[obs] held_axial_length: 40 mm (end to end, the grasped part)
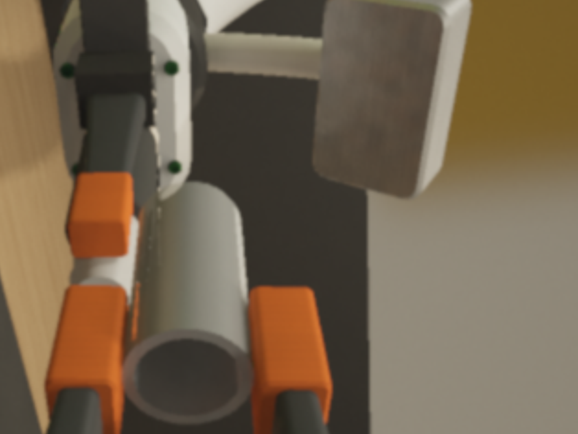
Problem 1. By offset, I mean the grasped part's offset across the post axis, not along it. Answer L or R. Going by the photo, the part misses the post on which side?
R
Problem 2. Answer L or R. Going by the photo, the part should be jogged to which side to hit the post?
L
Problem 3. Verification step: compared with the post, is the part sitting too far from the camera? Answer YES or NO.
NO
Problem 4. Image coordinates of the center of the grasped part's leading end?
(189, 225)
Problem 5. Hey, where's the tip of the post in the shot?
(101, 298)
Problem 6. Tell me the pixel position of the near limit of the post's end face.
(101, 276)
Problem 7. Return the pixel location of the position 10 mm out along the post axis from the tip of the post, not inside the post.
(97, 329)
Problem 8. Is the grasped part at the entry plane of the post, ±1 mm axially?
No
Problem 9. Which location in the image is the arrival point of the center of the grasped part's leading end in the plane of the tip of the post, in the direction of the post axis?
(188, 200)
